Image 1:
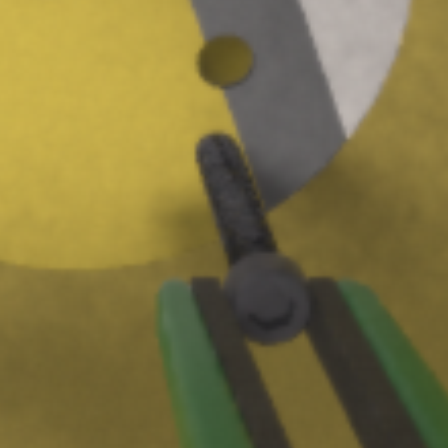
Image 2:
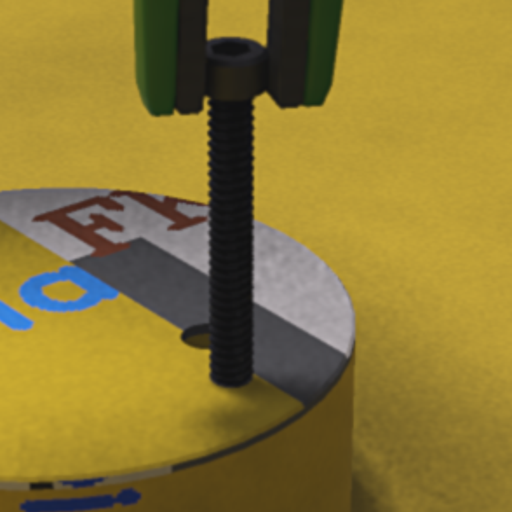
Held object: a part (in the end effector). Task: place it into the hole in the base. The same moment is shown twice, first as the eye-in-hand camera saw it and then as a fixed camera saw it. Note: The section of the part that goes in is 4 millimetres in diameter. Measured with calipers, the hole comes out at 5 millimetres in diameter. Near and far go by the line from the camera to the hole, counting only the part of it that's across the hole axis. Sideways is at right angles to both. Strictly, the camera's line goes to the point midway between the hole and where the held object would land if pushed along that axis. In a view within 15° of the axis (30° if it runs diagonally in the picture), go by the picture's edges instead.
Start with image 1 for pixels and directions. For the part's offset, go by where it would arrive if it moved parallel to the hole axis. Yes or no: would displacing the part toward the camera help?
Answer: Yes

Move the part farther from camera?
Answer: No

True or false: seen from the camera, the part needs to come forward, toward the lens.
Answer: True

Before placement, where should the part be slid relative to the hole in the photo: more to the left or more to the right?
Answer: It should be slid more to the right.
